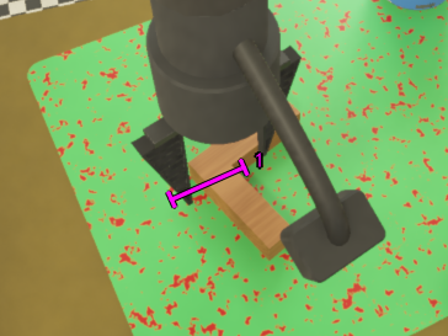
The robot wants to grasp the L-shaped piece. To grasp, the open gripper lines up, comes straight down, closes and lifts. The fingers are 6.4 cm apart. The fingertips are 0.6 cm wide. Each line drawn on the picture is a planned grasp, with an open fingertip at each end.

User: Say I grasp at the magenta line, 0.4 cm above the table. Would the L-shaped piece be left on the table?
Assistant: Yes
